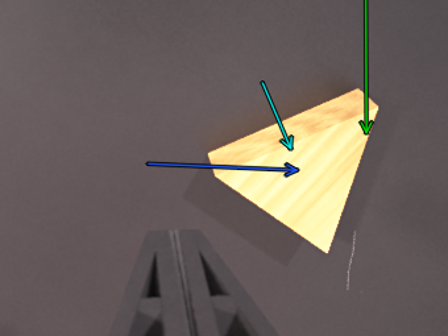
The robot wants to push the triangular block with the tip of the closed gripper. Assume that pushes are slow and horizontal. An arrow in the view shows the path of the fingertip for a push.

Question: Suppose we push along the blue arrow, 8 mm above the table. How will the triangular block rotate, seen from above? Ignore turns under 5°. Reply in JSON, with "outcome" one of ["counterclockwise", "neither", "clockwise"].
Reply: {"outcome": "neither"}
